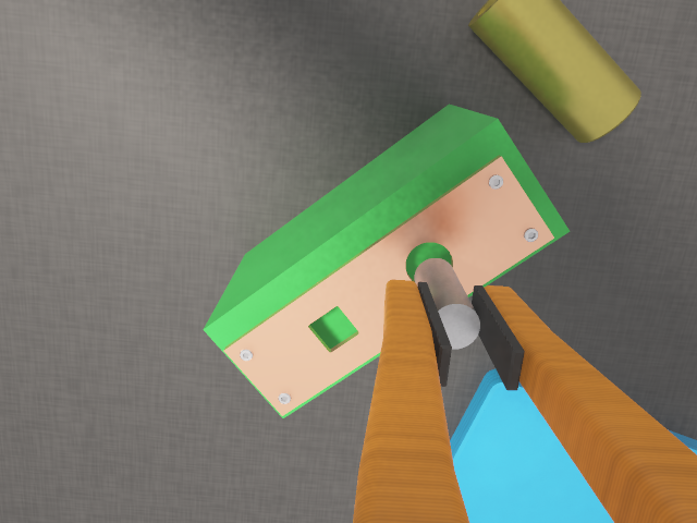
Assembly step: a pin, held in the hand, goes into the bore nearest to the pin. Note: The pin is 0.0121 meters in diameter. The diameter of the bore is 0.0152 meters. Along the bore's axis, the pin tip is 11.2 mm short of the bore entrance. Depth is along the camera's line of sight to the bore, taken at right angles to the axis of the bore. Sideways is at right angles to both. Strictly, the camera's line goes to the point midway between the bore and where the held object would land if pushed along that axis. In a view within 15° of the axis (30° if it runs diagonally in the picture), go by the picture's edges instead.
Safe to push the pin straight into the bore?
Yes. It's lined up and straight, so guide it straight in.
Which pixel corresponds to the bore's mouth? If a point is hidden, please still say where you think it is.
[429, 265]
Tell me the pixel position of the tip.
[434, 277]
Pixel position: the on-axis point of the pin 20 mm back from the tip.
[445, 302]
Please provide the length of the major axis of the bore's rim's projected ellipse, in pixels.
48
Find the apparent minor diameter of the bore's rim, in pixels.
44
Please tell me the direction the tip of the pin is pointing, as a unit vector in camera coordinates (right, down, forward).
[0.01, -0.31, 0.95]
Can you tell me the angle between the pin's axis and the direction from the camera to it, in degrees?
22
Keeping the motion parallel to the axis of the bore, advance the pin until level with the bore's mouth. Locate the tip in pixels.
[429, 264]
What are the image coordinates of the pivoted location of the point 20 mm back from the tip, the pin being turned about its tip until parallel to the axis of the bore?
[445, 302]
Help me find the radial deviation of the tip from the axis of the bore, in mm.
0.0
